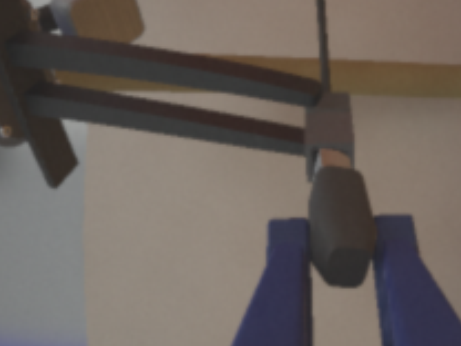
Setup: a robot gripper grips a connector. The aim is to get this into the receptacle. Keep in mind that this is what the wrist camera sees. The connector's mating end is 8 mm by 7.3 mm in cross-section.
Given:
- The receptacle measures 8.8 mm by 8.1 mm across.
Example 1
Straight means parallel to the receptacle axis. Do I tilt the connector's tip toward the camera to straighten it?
Yes.
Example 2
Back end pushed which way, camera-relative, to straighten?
Away from the camera.
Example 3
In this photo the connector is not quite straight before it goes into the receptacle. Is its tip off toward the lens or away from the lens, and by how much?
Away from the lens, 11.6°
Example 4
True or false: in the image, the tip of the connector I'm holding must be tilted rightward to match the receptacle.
True
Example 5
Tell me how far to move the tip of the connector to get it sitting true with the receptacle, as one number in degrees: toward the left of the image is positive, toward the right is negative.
-2.7°
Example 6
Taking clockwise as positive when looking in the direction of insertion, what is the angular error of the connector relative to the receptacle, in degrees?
14.0°
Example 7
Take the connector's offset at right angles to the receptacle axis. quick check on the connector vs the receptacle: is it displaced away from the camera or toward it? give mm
toward the camera, 4.5 mm
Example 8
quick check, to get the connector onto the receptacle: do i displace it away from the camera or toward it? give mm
away from the camera, 4.5 mm
